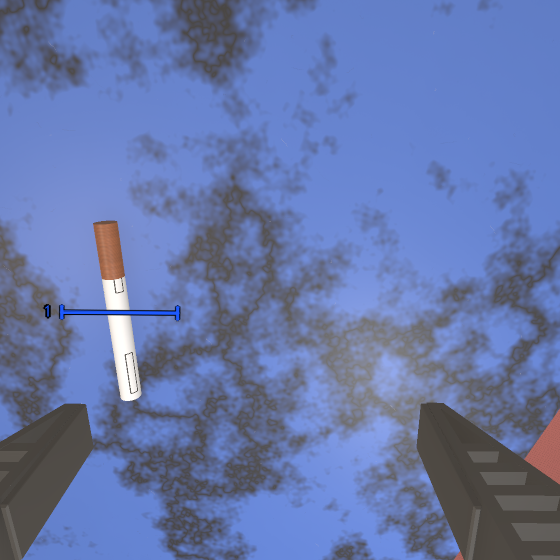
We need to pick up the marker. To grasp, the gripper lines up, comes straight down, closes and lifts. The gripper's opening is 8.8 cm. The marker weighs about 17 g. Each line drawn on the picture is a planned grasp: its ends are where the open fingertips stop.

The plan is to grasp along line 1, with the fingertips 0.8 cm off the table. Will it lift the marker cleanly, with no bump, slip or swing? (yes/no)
yes
